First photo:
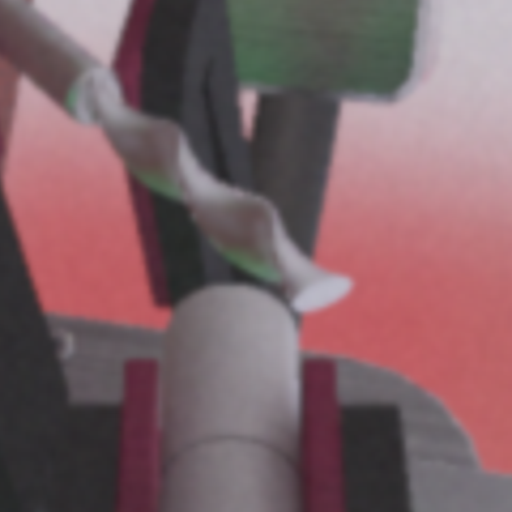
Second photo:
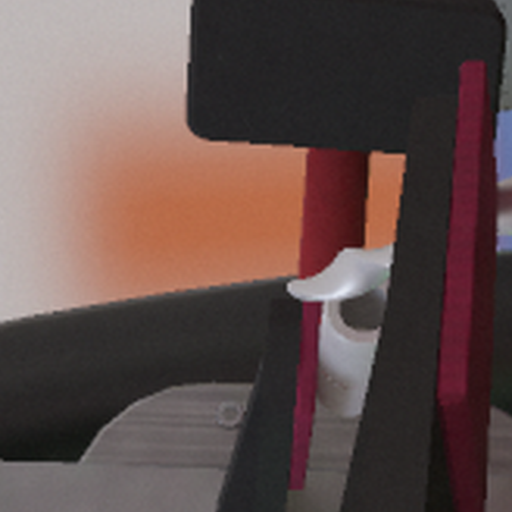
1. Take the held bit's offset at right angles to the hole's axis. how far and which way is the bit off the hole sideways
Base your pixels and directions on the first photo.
6.5 mm right
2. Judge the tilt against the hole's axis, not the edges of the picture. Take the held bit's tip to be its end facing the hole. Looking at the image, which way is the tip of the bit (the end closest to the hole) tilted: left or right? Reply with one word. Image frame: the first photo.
right
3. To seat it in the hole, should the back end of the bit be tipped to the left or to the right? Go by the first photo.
right
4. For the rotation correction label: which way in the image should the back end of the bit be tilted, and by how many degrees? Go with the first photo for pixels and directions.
Right, 33°
